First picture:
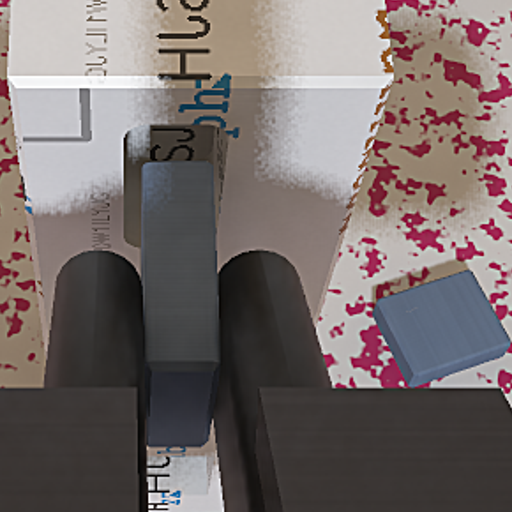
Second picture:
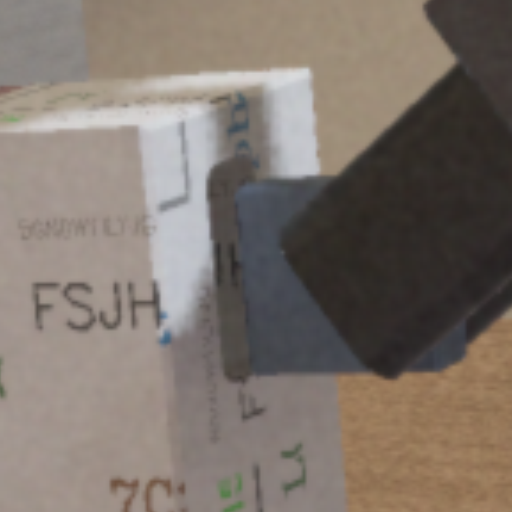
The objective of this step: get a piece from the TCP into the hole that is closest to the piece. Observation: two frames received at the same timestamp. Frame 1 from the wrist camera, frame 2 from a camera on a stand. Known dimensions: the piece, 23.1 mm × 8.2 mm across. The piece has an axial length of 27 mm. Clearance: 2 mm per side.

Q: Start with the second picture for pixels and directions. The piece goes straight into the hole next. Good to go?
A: Yes. It's lined up and straight, so slide it straight in.
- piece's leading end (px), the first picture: (174, 211)
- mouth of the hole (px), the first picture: (172, 191)
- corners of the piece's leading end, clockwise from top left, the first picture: (149, 160), (206, 160), (196, 256), (146, 256)
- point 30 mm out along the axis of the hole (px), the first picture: (177, 415)
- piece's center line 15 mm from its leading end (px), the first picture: (176, 319)
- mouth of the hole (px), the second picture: (238, 269)
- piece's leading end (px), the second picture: (255, 277)
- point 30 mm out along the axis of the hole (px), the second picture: (454, 262)
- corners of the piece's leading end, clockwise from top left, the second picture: (234, 194), (260, 184), (276, 357), (250, 369)
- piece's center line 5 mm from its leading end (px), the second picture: (290, 276)
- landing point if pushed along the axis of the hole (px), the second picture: (240, 277)
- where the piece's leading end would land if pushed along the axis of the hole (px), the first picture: (174, 196)
